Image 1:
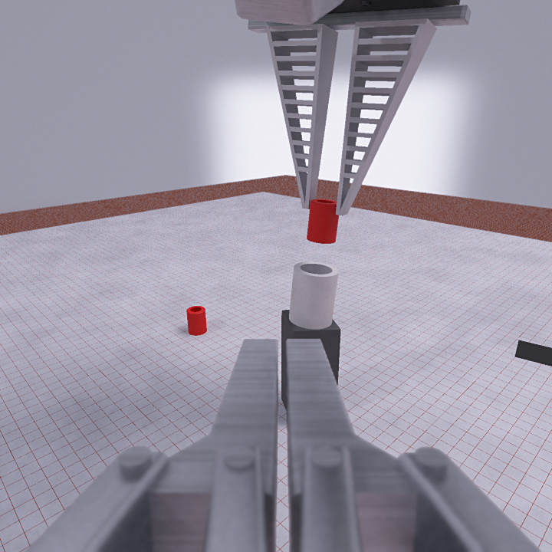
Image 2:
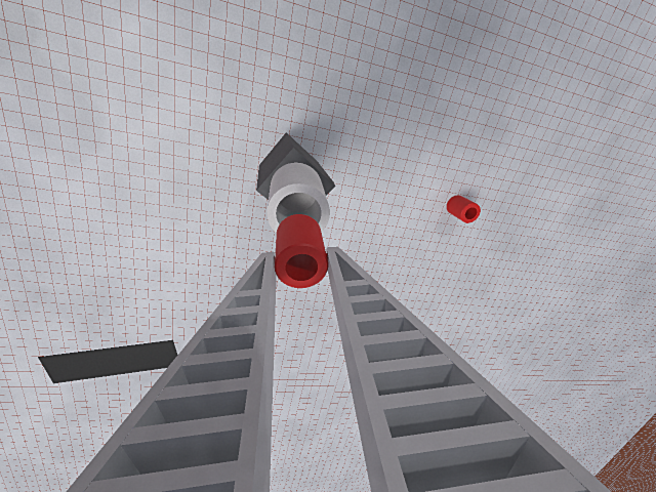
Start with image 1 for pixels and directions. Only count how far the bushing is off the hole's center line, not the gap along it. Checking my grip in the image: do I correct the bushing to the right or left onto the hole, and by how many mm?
Left, 1 mm

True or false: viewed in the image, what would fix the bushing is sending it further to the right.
False

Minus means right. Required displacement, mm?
1 mm
